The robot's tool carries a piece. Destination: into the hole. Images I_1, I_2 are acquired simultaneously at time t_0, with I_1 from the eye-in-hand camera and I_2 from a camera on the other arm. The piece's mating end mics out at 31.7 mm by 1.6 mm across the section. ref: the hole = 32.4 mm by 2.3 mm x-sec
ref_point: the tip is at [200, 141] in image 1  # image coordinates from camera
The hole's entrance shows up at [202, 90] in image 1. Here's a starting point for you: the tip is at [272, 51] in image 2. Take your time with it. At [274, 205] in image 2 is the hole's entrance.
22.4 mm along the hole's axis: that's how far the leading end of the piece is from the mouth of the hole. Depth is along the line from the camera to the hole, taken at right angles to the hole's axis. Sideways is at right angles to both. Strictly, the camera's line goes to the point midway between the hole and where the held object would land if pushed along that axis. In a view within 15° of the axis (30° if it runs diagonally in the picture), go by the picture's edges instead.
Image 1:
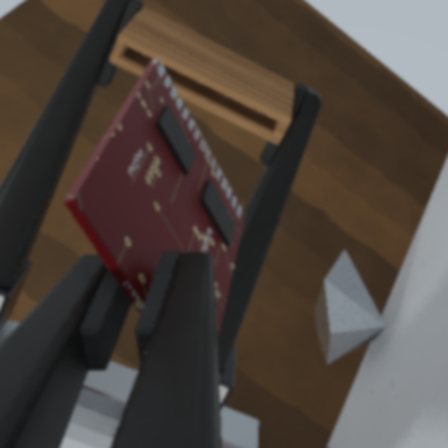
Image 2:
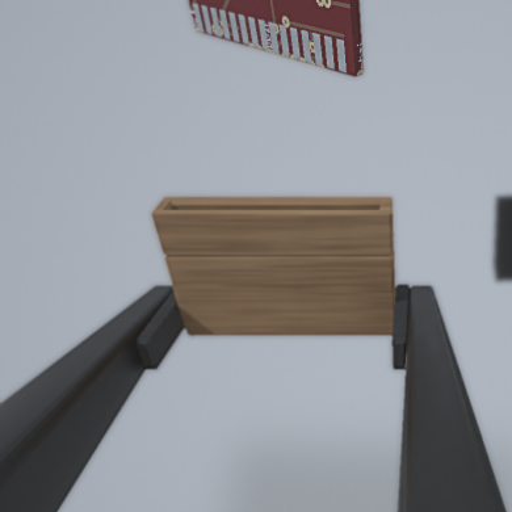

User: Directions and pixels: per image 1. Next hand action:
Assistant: Swing the piece's back end 3.0° nearer to the camera, pivoting on its tip. Twist it 38.5° anticlockwise, as seen from its back end. Shift the piece 3.1 mm to the left and 0.8 mm nearer to the camera. Then push it straight in.
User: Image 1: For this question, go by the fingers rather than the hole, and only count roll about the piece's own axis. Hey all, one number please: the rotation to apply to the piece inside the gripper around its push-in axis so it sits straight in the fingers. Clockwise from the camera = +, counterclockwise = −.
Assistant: 22.4°
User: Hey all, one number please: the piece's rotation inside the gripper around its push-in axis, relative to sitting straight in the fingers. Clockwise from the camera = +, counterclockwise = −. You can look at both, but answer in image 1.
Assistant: -22.4°
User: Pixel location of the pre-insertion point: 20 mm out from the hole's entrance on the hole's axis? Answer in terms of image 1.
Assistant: [187, 125]
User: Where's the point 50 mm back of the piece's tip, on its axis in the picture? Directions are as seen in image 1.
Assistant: [139, 305]
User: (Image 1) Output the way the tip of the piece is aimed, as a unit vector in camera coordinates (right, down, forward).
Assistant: [0.02, -0.55, 0.83]
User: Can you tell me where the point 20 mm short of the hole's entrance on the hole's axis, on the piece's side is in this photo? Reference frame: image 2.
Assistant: [252, 69]
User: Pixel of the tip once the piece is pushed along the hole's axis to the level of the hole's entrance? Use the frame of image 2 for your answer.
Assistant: [294, 206]
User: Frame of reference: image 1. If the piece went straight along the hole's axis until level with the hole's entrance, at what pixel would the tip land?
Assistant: [215, 100]
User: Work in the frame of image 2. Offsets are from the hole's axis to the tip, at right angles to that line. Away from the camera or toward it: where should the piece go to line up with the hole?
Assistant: Away from it
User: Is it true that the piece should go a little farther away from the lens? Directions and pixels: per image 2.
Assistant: Yes
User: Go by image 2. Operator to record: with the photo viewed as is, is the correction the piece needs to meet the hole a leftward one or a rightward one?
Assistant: Leftward
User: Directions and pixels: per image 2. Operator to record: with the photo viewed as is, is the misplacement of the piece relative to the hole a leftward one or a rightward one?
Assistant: Rightward
